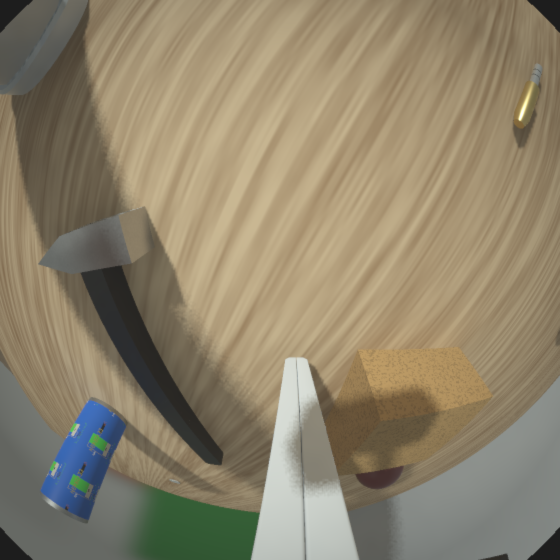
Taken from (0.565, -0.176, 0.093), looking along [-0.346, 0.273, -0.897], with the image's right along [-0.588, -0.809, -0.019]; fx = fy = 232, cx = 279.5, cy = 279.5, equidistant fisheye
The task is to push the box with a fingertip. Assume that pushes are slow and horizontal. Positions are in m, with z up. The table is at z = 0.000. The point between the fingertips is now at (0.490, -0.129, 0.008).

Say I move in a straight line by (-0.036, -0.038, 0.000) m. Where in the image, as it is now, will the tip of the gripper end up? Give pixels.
(386, 364)

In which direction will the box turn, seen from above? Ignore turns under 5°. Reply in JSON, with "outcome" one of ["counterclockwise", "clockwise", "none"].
{"outcome": "clockwise"}
